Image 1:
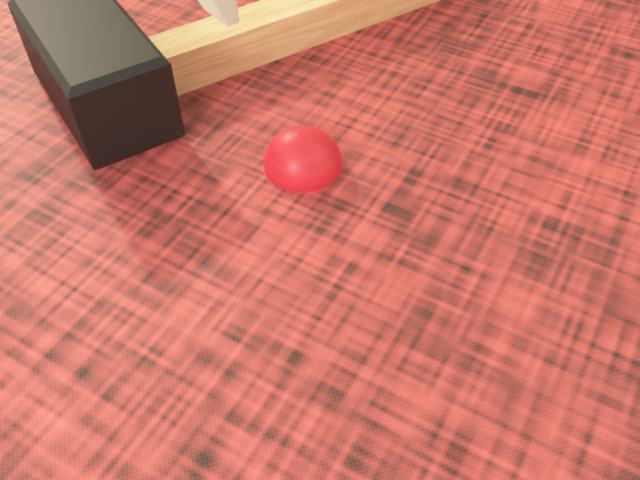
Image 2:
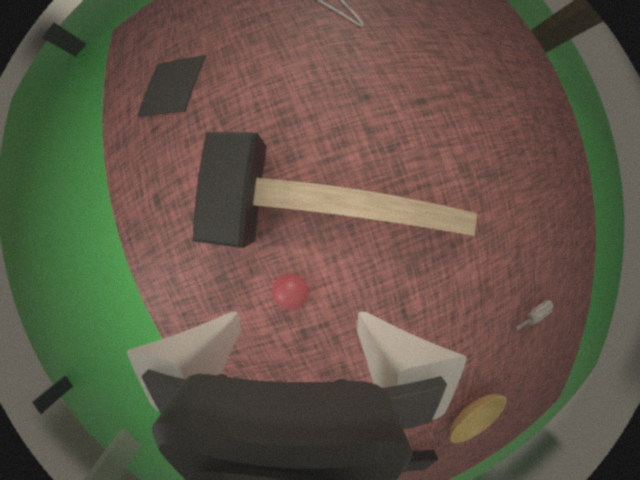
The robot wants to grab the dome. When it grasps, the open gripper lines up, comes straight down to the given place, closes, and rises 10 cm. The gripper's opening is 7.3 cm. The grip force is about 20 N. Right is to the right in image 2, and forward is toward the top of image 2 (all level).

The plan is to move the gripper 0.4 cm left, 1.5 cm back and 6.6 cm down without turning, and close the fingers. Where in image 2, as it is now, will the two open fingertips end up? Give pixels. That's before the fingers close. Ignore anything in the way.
(258, 303) and (338, 303)

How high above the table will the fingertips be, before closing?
1.2 cm

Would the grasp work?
No

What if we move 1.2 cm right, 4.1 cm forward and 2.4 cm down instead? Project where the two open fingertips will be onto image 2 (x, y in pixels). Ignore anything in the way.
(262, 250) and (370, 249)

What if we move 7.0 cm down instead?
(262, 286) and (342, 286)

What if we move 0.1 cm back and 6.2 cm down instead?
(260, 290) and (343, 290)
